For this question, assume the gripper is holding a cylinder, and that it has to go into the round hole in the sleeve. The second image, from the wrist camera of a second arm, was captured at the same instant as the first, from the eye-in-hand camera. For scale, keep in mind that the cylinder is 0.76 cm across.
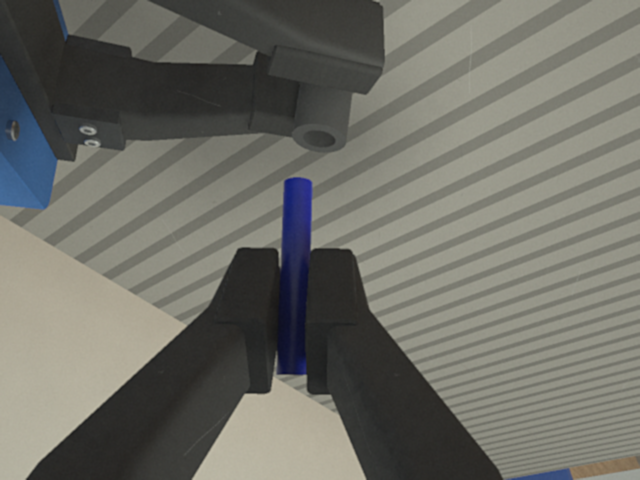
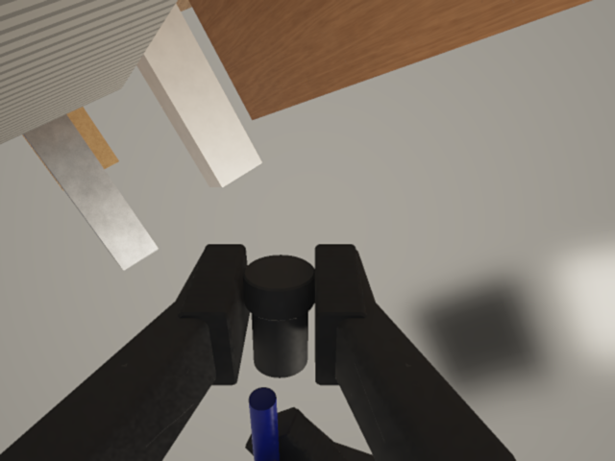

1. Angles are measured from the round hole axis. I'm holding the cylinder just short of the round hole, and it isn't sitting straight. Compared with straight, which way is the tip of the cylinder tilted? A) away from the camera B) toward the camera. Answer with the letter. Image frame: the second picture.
B
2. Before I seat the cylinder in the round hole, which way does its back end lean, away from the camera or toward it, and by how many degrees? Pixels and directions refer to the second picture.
Away from the camera, by 7 degrees.
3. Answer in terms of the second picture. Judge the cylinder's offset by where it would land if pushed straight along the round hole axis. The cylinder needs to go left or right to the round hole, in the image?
Right
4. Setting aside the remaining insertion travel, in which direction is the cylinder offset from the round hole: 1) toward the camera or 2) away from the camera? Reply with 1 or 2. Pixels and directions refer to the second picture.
1
